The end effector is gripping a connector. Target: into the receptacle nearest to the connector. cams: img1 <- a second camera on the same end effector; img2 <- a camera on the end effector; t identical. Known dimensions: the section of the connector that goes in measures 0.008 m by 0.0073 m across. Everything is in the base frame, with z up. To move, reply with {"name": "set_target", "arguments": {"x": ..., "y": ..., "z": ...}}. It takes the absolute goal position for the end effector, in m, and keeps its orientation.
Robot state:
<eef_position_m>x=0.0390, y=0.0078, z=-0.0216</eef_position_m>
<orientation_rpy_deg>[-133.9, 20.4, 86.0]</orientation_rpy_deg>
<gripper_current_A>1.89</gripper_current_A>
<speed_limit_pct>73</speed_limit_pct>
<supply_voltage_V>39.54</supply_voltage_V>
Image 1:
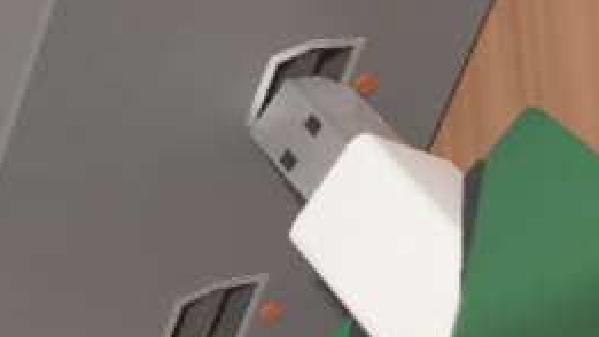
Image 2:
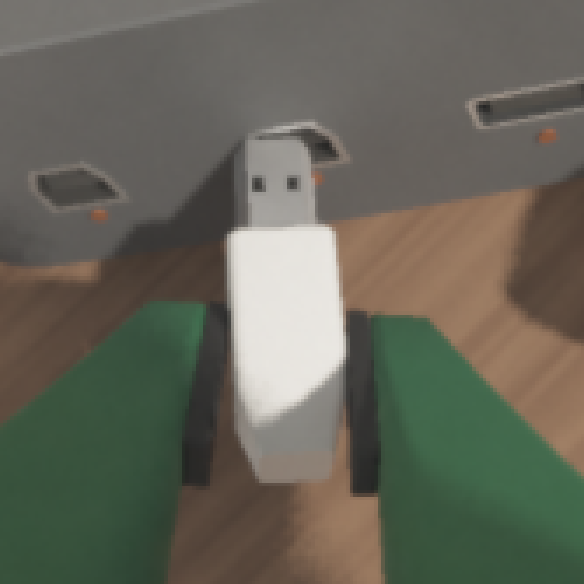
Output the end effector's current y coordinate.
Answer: 0.0078 m

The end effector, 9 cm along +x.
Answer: {"name": "set_target", "arguments": {"x": 0.1290, "y": 0.0078, "z": -0.0216}}
